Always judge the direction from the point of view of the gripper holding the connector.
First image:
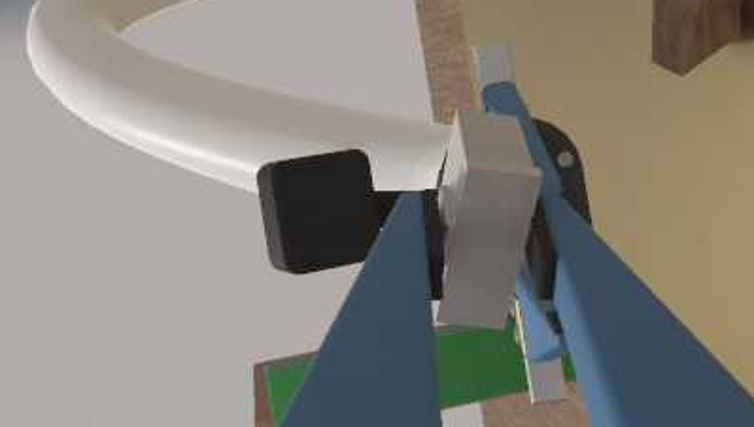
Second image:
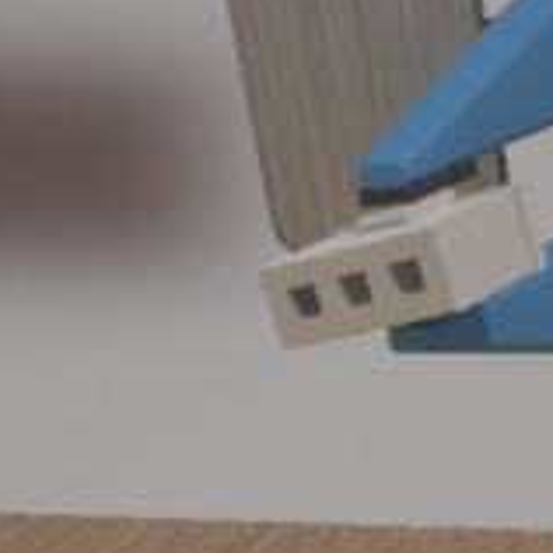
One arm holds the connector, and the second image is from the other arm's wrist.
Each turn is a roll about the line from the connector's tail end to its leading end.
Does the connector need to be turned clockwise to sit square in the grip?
No
